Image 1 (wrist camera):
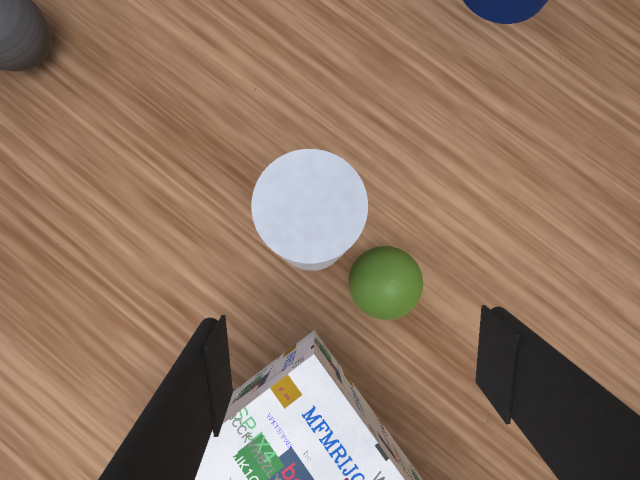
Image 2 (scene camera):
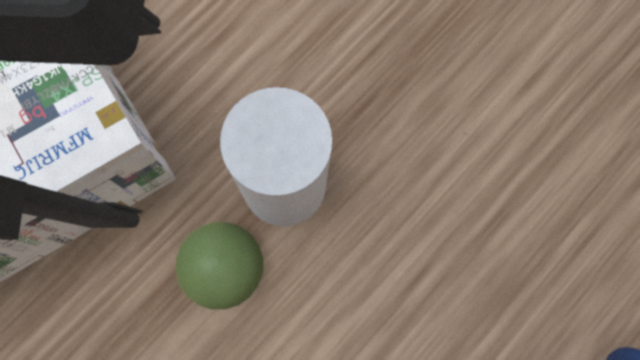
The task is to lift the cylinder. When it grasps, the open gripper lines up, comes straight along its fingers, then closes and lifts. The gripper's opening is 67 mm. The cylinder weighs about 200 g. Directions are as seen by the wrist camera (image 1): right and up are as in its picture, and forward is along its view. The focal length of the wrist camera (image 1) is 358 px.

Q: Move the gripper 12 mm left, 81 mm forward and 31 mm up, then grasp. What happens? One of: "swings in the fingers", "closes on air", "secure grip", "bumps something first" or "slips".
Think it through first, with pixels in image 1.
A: Open fingertips: [245, 238] and [380, 234]
Their height above the table: 83 mm
Way in: clear.
The fingers overlap it by 24 mm from their tips.
Width at the pads: 50 mm
Once gripped, the pads press on it head-on.
Weight: about 200 g
Center of mass: [311, 223]
The pads can hold that.
Answer: secure grip

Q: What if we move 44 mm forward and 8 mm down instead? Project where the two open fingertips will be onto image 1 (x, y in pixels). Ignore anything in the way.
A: [259, 339] and [429, 332]

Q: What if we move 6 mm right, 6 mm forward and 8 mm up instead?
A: [255, 320] and [489, 311]

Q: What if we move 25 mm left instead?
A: [134, 354] and [384, 344]

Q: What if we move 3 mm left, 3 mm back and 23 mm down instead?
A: [215, 447] and [471, 435]
